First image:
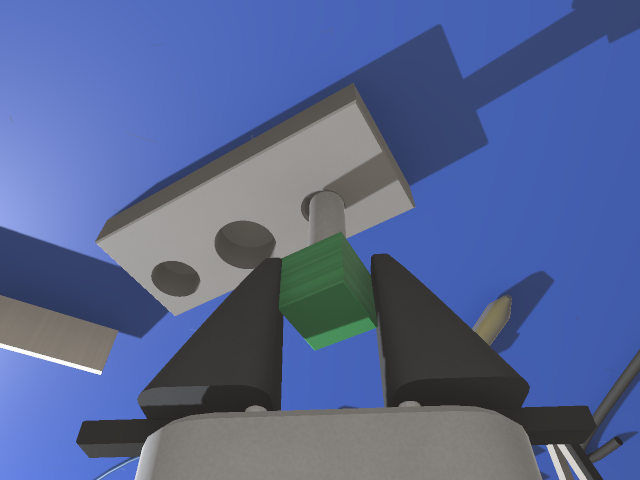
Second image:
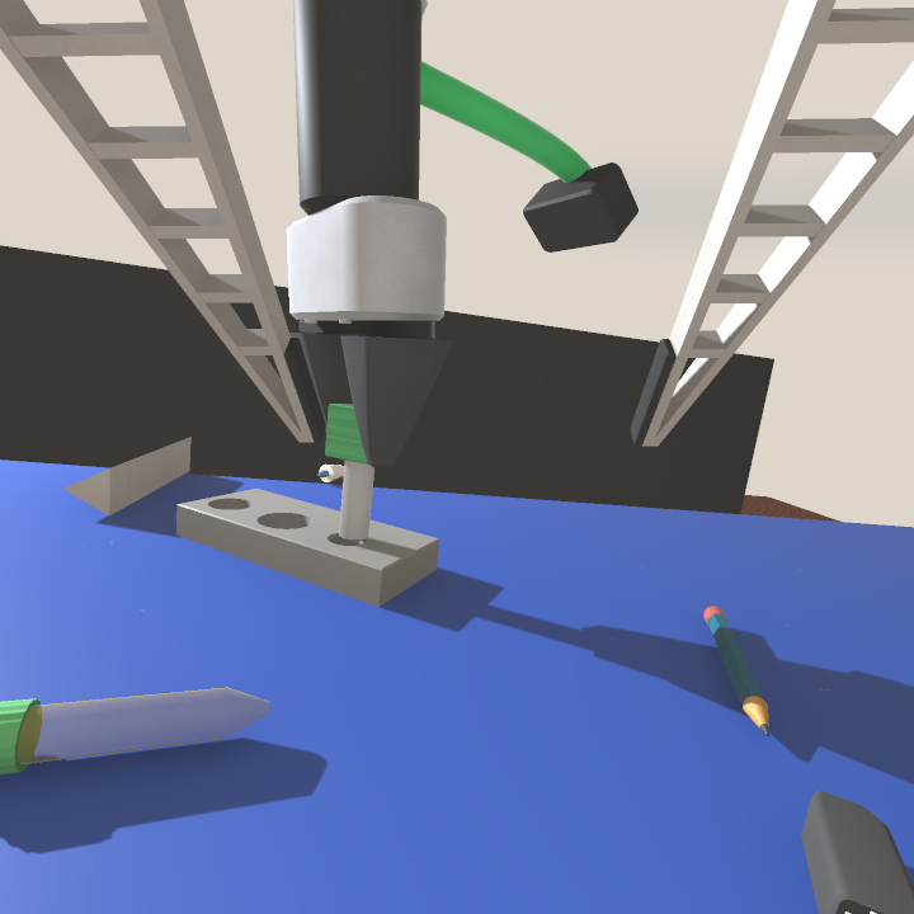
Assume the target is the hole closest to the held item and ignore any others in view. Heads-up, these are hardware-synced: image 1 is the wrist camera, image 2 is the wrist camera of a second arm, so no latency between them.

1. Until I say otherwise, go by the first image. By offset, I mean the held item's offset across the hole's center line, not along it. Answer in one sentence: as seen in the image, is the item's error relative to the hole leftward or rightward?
Its error is rightward.
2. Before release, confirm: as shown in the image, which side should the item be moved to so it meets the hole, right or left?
Left
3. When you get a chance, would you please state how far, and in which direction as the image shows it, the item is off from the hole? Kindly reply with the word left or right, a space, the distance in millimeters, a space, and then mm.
right 1 mm
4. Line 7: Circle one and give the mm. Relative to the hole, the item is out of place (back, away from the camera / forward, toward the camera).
Forward, toward the camera, 2 mm
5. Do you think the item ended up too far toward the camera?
Yes
